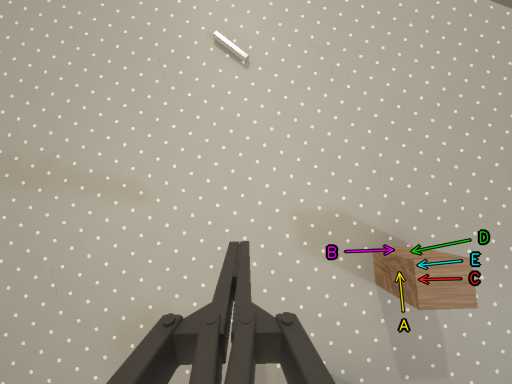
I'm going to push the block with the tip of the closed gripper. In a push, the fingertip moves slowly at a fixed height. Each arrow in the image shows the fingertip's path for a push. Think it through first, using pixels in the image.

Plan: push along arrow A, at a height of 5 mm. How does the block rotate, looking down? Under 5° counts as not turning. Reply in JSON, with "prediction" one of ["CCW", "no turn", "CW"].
Center of mass: (416, 273)
Path: (403, 311) to (399, 273)
The line of the push goes through the center of mass.
That leaves almost no lever to turn it.
Answer: {"prediction": "no turn"}
